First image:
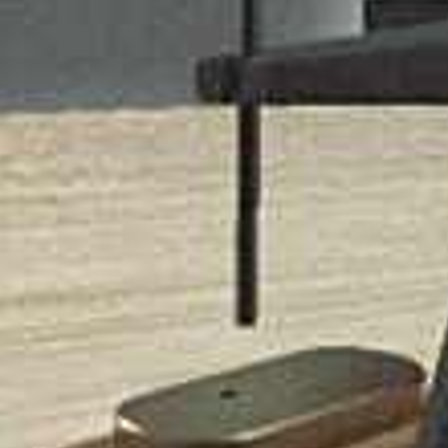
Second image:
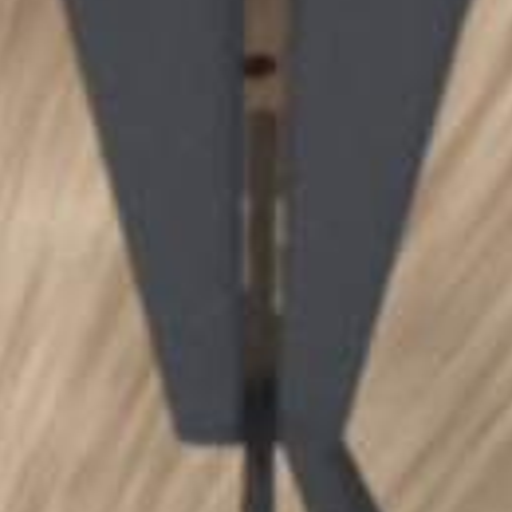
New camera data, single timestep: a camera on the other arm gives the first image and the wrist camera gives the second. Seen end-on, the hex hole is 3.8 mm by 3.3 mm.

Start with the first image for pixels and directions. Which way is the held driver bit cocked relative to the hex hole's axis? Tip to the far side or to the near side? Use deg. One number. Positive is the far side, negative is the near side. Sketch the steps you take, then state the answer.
If it were straight, the held driver bit would be seen about 76° from end-on
It's seen about 78° from end-on
Its tail end leans 78 - 76 = 2° to the far side, so its tip points to the near side
Final answer: -2
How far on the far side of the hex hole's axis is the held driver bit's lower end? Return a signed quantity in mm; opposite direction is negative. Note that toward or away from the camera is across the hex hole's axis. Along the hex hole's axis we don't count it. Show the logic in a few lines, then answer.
The first image: tip at [245, 326], hex hole at [229, 392]
The second image: tip at [263, 117], hex hole at [259, 67]
Let g be the gap along the axis, d the offset away from the first image's camera, and s the offset to the right in the first image
s ≈ 1.7 mm
In the first image it looks 8.5 mm out along the axis: 0.96 g + 0.29 d = 8.5
In the second image it looks 4.3 mm out along the axis: 0.73 g - 0.54 d - 0.42 s = 4.3
Solving: g = 8.3 mm, d = 1.9 mm
Final answer: 1.9
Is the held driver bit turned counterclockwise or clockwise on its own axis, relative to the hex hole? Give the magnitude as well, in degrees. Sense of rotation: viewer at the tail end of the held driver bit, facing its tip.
Unclear from this view: probably between 7° clockwise and 27° counterclockwise. I'd look again from closer, or from another side.
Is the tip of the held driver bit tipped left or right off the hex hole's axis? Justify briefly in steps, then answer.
Tip at [245, 326]
30 mm back along its center line: [249, 78]
If it were straight, that would be at [259, 78]
The difference has a component of 9.9 px left
At about 8.35 px/mm, that's 9.9 / 8.35 = 1.2 mm
Its tail end leans asin(1.2 / 30) = 2° that way, so its tip points right
Final answer: right
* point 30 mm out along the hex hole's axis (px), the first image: [241, 153]
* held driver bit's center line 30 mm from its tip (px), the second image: [259, 405]
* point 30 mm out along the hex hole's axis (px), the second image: [275, 338]
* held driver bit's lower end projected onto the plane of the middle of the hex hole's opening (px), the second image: [259, 47]
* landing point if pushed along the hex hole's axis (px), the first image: [242, 388]
